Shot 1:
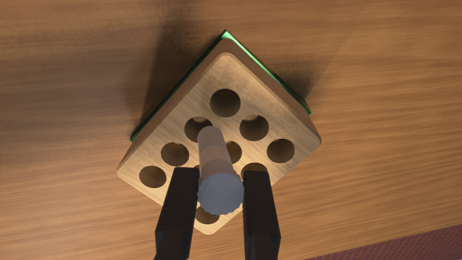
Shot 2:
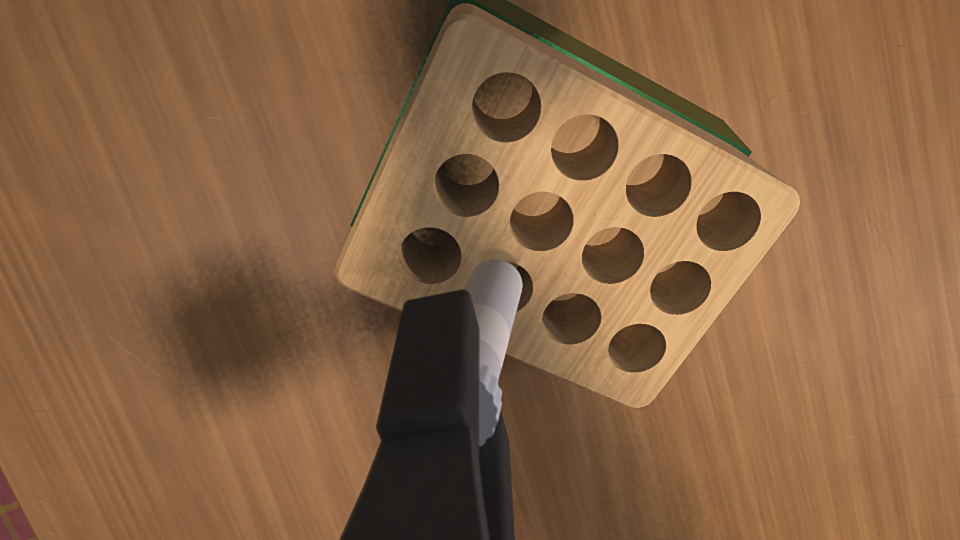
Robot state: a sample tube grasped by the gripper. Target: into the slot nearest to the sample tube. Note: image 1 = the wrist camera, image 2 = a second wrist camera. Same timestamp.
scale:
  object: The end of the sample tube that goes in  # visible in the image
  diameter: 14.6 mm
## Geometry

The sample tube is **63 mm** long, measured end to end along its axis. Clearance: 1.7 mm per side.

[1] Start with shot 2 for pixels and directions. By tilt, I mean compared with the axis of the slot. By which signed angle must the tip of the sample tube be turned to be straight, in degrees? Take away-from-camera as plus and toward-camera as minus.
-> -6°
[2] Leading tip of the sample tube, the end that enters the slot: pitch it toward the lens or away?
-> Toward the lens
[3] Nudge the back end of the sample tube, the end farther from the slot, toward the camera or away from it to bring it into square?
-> Away from it
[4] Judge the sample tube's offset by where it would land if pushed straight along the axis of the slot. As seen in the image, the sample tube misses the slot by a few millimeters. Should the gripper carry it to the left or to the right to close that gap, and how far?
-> To the right, 1.7 mm
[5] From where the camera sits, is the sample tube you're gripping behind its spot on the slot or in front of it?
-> In front
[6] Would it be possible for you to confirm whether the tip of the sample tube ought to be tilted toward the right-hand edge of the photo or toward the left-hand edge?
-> It ought to be tilted toward the left-hand edge.
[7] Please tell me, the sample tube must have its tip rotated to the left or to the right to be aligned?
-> To the left.
